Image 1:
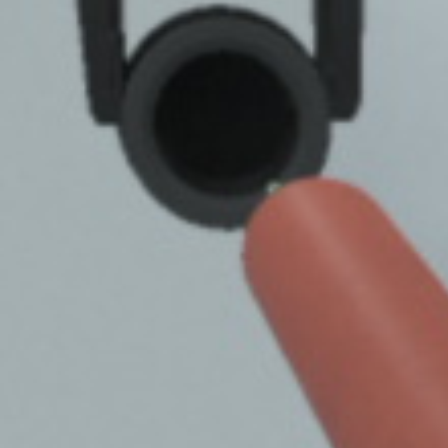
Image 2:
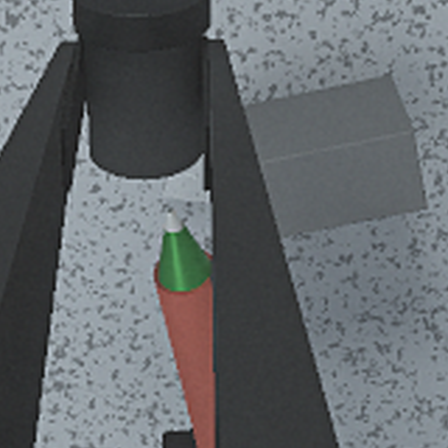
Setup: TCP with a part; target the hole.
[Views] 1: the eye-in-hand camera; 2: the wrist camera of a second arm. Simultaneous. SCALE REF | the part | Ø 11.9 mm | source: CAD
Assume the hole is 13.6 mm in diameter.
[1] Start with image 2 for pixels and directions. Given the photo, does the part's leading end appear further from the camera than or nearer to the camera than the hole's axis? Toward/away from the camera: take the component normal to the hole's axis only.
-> Further
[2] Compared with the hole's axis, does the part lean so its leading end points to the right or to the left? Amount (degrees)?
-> Left, 9°
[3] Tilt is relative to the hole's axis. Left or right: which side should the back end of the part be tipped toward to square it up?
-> Left
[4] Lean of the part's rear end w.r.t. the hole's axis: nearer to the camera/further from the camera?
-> Further
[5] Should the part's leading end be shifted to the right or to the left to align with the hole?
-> Left
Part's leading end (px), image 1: (276, 189)
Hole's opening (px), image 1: (226, 124)
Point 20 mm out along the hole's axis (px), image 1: (230, 136)
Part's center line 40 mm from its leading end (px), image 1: (402, 382)
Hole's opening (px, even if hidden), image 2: (146, 151)
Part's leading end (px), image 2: (170, 209)
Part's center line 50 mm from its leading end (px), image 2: (211, 382)
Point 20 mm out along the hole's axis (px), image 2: (149, 250)
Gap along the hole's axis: 14.6 mm
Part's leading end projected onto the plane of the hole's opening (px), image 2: (168, 138)
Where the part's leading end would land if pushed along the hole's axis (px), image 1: (269, 176)
